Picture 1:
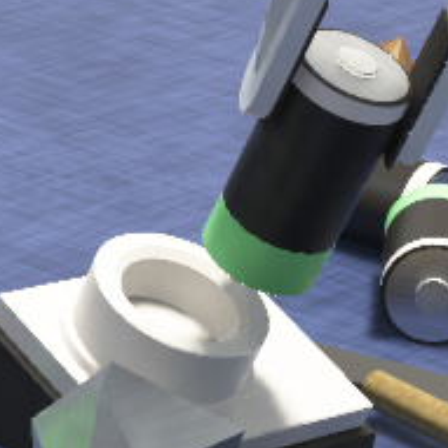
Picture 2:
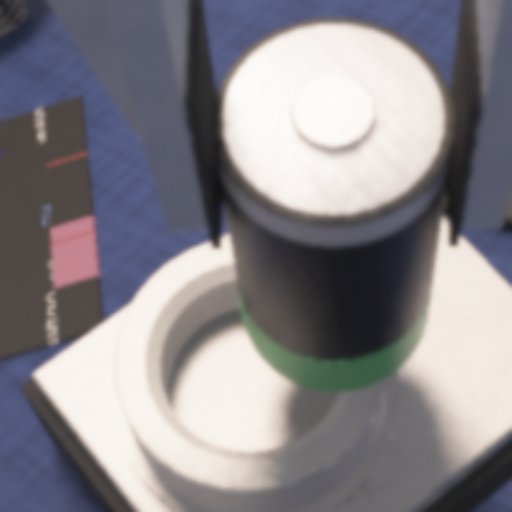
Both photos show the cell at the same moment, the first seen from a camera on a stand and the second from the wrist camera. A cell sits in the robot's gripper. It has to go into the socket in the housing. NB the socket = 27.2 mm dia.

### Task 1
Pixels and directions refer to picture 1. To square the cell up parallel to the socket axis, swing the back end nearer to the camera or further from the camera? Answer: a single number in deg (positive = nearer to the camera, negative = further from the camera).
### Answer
0

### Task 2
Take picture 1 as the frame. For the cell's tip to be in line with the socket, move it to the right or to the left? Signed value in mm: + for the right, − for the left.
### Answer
-11

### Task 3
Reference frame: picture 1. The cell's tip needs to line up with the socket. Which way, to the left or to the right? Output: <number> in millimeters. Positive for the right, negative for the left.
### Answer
-11

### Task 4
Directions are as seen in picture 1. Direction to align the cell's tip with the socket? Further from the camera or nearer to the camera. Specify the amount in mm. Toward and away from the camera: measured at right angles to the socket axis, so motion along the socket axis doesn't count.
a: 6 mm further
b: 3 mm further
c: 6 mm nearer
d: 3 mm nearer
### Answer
c
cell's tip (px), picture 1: (258, 257)
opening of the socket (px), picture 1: (183, 292)
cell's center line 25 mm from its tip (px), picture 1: (305, 163)
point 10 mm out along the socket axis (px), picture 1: (201, 256)
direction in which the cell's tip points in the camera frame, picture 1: [-0.34, 0.72, 0.61]
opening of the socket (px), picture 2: (251, 357)
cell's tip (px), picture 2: (335, 305)
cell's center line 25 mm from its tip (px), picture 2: (334, 222)
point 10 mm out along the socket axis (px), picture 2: (247, 330)
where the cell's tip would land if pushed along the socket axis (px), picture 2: (335, 338)
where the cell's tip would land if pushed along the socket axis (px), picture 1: (236, 301)

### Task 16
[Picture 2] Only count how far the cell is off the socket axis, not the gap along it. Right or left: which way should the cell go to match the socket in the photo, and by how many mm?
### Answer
Left, 12 mm

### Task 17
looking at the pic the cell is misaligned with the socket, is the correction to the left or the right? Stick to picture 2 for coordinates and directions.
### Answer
to the left
